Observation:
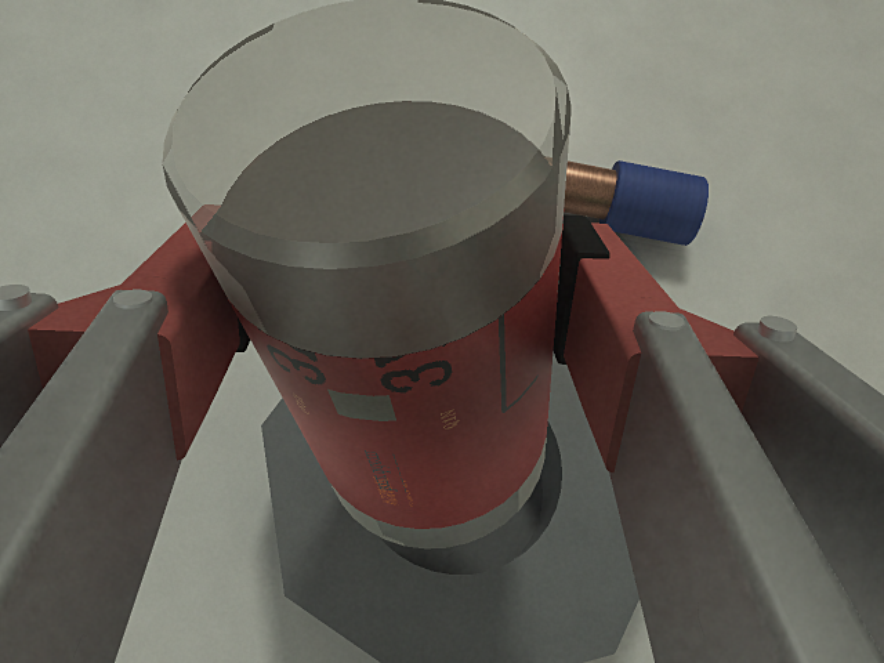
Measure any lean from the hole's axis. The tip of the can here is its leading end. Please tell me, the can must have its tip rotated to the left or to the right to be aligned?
To the left.
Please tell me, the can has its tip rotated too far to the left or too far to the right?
Too far to the right.
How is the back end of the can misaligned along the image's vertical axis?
Tilted up
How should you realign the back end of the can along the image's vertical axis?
Tilt it down
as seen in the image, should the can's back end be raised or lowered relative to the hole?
it should be lowered.
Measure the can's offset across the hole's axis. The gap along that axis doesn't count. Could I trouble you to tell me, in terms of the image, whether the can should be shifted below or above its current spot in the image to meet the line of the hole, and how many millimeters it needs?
Above, 2.4 mm
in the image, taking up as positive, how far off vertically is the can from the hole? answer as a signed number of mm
-2.4 mm
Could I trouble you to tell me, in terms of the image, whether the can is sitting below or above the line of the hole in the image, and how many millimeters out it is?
Below, 2.4 mm
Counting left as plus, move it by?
-8.4 mm
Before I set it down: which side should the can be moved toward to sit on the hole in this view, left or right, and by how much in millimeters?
Right, 8.4 millimeters
